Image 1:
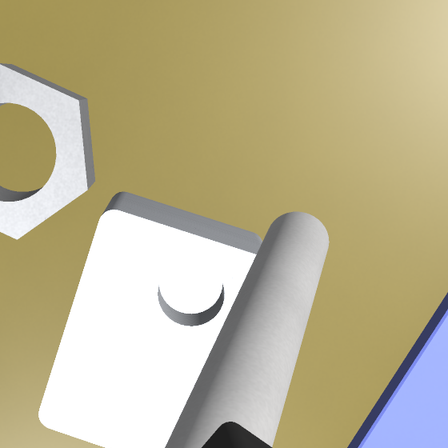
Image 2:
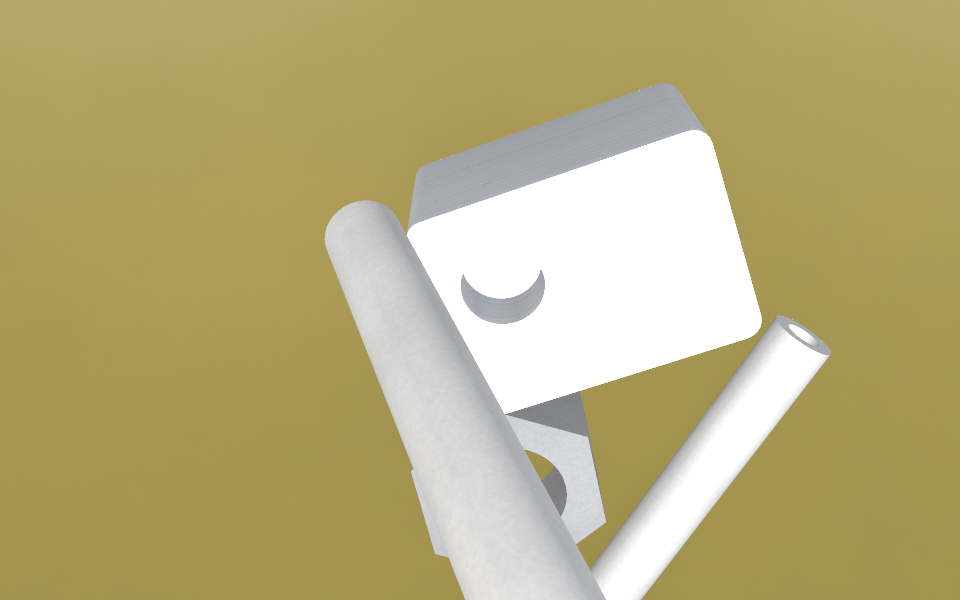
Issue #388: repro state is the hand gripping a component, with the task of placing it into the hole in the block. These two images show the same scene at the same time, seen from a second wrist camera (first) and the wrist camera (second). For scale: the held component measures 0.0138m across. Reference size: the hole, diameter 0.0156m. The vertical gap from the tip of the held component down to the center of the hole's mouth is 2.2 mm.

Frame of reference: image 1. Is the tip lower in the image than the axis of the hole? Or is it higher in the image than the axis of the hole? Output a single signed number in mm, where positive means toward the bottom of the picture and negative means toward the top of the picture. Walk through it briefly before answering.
Tip at (297, 240), hole at (190, 294)
Gap along the axis ≈ 2.2 mm
Pushed straight in, it lands at (296, 238)
Its miss has a component of 58.0 px toward the top of the picture
Scale that way ≈ 4.22 px/mm
Offset = 58.0 / 4.22 = 13.7 mm
Answer: -13.7
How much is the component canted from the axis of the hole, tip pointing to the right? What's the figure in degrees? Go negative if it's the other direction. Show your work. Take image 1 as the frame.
Tip at (297, 240)
50 mm back along its center line: (261, 335)
If it were straight, that would be at (333, 291)
The difference has a component of 67.4 px to the left
At about 5.84 px/mm, that's 67.4 / 5.84 = 11.5 mm
Its tail end leans asin(11.5 / 50) = 13° that way, so its tip points to the right
Answer: +13
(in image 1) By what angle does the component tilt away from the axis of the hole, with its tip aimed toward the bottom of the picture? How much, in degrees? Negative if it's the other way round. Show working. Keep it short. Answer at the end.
Tip at (297, 240)
50 mm back along its center line: (261, 335)
If it were straight, that would be at (333, 291)
The difference has a component of 49.1 px toward the bottom of the picture
At about 5.54 px/mm, that's 49.1 / 5.54 = 8.9 mm
Its tail end leans asin(8.9 / 50) = 10° that way, so its tip points toward the top of the picture
Answer: -10
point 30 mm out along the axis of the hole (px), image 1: (192, 328)
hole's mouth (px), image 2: (502, 286)
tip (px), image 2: (363, 236)
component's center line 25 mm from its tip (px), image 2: (394, 301)
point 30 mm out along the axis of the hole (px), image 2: (507, 361)
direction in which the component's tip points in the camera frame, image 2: [-0.28, -0.47, 0.84]
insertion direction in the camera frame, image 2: [0.00, -0.41, 0.91]
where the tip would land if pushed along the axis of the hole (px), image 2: (364, 231)
